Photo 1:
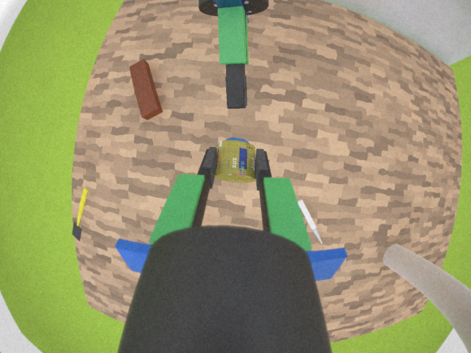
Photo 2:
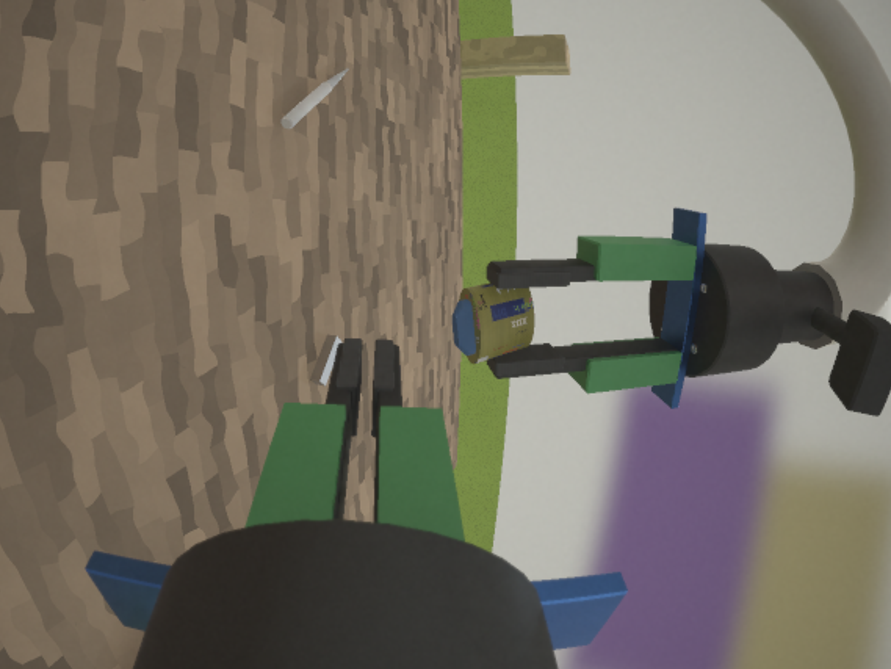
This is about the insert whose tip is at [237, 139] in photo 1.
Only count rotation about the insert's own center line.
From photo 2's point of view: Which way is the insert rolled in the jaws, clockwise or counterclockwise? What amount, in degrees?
Counterclockwise, 9 degrees
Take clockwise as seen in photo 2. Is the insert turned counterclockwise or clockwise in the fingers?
Counterclockwise
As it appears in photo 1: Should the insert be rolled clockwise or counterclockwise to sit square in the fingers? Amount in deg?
Counterclockwise, 9 degrees
